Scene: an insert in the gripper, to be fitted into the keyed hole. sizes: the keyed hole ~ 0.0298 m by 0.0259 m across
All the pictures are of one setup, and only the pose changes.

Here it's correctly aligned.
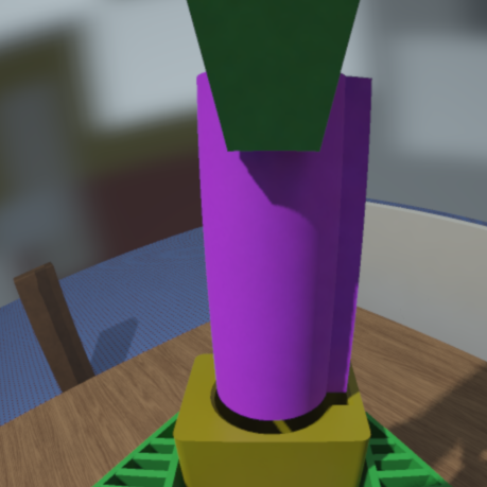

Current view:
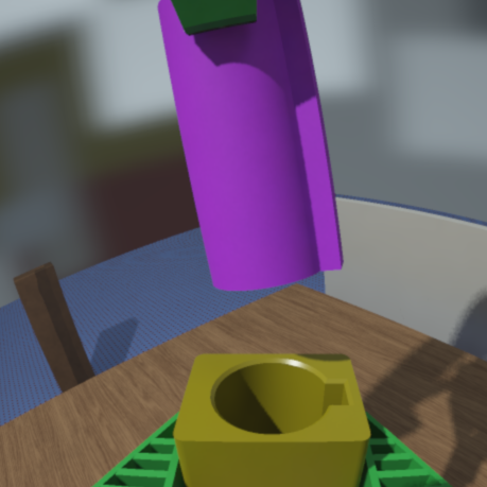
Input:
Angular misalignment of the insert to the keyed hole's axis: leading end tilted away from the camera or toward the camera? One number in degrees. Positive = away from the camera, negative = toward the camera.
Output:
-6

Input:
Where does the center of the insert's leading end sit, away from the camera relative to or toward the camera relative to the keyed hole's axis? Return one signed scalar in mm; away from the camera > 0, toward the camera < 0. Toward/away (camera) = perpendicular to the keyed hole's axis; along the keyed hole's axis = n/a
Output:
10.3

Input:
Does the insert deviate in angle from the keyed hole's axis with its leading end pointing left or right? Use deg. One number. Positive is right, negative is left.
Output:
9
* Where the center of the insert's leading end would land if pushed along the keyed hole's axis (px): (269, 365)

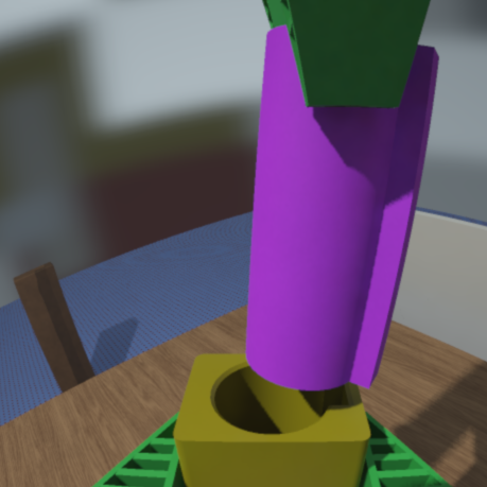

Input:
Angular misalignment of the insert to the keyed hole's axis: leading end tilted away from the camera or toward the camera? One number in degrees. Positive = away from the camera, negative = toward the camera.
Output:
0

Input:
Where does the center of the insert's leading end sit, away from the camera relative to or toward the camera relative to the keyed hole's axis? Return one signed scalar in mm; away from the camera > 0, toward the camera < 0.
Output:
1.1

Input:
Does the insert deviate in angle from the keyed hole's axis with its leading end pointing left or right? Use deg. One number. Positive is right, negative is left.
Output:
-4
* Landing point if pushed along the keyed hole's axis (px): (301, 389)

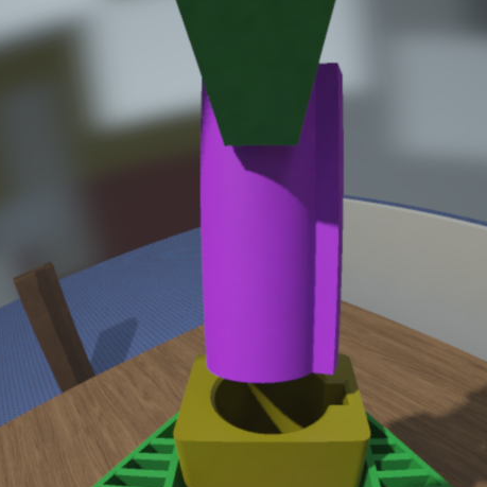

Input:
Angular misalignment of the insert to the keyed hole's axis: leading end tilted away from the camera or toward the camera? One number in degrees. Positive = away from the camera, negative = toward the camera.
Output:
-14

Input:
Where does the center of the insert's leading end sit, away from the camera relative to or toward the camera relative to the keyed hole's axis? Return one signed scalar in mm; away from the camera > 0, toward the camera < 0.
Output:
1.7

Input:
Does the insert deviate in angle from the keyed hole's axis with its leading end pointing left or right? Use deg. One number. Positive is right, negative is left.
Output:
0
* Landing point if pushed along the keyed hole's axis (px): (263, 387)

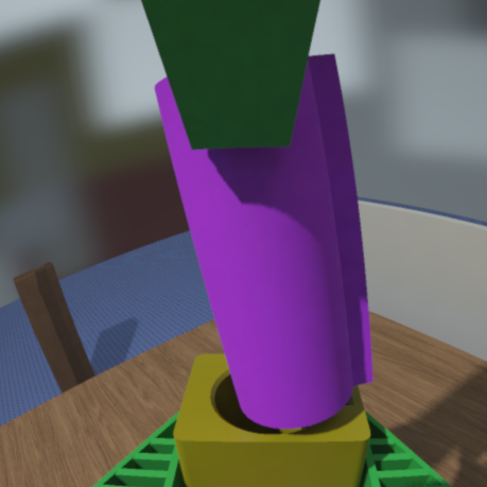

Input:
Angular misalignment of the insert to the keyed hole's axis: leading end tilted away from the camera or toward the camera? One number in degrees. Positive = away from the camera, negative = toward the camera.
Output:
0

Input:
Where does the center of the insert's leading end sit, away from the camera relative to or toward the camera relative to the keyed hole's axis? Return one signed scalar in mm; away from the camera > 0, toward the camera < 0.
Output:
-3.8

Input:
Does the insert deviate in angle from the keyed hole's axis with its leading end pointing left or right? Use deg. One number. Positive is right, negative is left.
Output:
10
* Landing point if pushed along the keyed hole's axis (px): (295, 402)

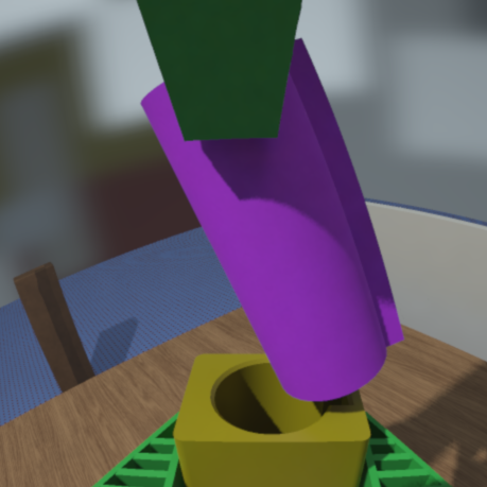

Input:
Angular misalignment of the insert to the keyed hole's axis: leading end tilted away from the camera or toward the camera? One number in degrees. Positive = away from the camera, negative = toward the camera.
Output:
3

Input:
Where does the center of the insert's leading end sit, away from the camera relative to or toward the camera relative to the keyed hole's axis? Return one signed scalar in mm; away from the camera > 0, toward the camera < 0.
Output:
2.1

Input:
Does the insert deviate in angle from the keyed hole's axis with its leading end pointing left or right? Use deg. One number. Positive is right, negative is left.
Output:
22
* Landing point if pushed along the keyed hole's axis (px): (329, 388)

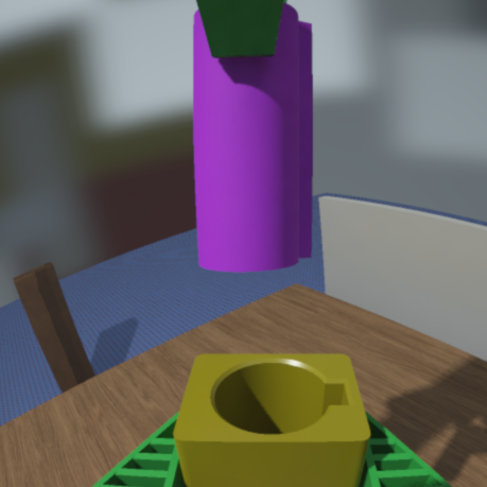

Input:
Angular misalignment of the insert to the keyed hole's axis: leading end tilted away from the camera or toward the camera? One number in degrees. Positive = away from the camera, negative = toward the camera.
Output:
-8

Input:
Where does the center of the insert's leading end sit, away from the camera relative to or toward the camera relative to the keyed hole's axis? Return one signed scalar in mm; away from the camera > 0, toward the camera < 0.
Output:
22.3

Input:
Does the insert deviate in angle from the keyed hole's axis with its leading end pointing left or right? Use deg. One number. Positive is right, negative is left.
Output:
0
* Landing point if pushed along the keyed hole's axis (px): (251, 341)
